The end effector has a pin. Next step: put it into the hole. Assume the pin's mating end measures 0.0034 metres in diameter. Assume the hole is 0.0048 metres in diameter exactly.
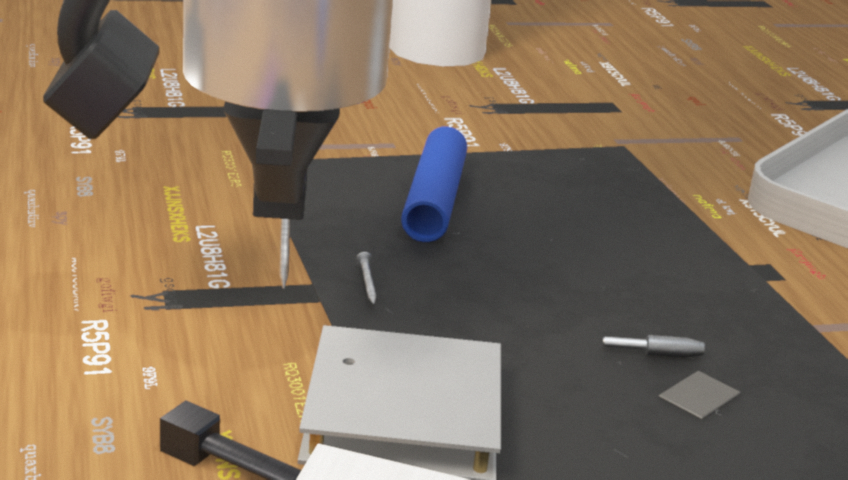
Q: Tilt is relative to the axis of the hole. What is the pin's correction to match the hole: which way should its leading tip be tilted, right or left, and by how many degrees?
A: Left, 2 degrees
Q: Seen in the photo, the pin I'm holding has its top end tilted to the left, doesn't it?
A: Yes
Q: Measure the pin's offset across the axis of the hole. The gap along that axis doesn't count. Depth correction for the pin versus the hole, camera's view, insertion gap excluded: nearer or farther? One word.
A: nearer
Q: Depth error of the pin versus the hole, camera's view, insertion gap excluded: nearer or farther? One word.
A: farther
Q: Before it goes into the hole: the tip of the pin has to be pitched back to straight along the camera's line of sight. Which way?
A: Away from the lens
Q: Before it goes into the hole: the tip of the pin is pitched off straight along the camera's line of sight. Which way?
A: Toward the lens
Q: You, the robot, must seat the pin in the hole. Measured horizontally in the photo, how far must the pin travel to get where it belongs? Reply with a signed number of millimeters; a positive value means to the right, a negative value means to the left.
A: +25.5 mm
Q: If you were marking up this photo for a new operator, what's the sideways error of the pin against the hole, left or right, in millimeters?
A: Left, 25.5 mm
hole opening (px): [348, 361]
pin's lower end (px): [283, 288]
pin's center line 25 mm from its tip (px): [285, 221]
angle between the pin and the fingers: 27°
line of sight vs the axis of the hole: 58°
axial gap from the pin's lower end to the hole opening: 18.6 mm
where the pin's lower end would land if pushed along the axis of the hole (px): [281, 331]
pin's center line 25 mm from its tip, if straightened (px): [286, 228]
